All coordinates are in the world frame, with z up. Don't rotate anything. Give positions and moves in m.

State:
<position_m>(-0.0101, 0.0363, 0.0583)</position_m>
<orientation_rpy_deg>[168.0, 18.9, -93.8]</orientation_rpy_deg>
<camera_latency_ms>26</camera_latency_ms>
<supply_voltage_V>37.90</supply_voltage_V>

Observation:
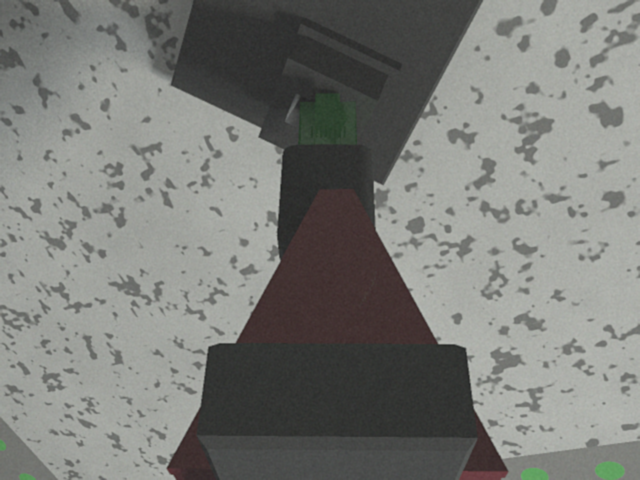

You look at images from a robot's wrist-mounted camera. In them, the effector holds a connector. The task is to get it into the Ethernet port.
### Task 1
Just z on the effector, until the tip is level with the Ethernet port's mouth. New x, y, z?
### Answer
(-0.0101, 0.0363, 0.0552)
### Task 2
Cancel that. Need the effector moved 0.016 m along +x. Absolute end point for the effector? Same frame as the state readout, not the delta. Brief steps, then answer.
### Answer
Now at (-0.0101, 0.0363, 0.0583)
Move by (0.0160, 0.0000, 0.0000)
x: -0.0101 + 0.0160 = 0.0059
y: 0.0363 + 0.0000 = 0.0363
z: 0.0583 + 0.0000 = 0.0583
Answer: (0.0059, 0.0363, 0.0583)
